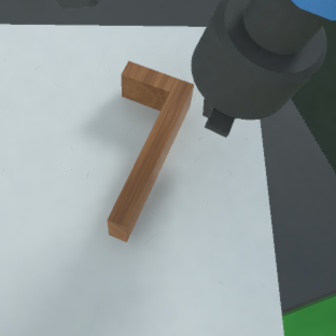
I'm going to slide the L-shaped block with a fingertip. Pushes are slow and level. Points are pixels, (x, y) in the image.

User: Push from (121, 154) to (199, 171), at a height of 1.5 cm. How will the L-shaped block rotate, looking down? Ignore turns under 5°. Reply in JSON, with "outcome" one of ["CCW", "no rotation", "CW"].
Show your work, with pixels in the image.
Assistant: In the image, it goes mostly right.
The center of mass is at (151, 139).
The push's line passes below the center of mass.
Pushing right, below the center of mass, turns it counterclockwise.
Answer: {"outcome": "CCW"}
